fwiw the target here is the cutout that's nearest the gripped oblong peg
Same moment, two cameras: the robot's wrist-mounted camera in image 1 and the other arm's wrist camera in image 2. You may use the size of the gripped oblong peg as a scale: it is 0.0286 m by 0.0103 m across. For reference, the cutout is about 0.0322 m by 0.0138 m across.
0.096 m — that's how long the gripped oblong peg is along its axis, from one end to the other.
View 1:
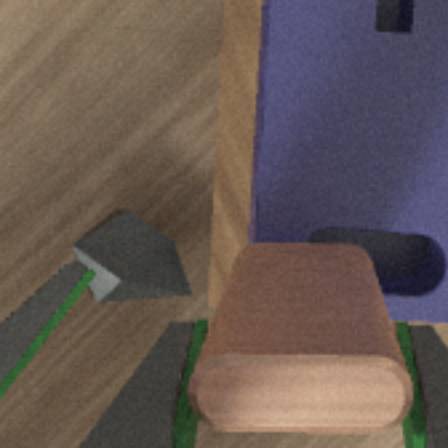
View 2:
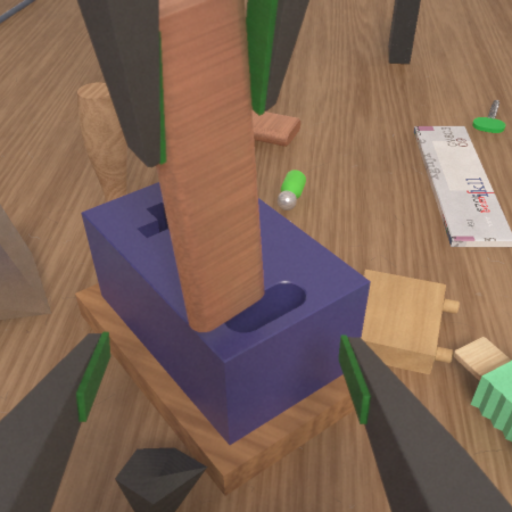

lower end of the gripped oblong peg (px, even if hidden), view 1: [303, 266]
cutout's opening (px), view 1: [373, 262]
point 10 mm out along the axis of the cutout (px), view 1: [379, 271]
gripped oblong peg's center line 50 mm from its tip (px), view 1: [302, 318]
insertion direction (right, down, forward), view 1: [-0.11, -0.21, 0.97]
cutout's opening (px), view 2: [265, 305]
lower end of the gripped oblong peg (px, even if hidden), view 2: [227, 308]
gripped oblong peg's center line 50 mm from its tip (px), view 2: [209, 178]
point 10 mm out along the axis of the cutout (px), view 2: [265, 284]
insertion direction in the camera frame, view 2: [0.01, 0.70, 0.72]
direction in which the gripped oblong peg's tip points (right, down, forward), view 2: [0.06, 0.67, 0.74]
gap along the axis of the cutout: 8.3 mm
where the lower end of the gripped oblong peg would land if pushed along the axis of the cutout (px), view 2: [228, 326]
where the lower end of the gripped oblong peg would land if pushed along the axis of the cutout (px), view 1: [300, 260]

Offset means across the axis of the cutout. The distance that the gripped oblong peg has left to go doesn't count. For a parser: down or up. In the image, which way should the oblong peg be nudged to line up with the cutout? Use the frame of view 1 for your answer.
down

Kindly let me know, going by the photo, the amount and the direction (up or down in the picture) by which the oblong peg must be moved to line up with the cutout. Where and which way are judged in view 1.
Down, 0.9 mm

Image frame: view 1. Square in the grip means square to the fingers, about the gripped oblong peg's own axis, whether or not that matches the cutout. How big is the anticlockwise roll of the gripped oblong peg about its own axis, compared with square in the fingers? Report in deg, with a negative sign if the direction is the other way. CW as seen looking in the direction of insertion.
0

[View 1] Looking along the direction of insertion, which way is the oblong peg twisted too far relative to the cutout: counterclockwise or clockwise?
counterclockwise

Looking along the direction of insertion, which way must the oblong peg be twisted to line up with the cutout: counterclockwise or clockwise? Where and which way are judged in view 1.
clockwise

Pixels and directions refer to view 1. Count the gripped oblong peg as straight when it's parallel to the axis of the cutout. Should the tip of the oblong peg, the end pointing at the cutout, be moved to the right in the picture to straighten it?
No

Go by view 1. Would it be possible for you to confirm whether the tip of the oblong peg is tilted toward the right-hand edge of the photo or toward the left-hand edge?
It is tilted toward the right-hand edge.

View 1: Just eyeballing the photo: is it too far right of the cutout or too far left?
It's too far left.

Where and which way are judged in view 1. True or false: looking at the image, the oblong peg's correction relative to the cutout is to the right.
True

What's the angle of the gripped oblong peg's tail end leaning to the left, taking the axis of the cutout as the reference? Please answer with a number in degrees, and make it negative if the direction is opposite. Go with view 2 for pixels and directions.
3

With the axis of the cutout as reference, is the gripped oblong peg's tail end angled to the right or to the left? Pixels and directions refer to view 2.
left
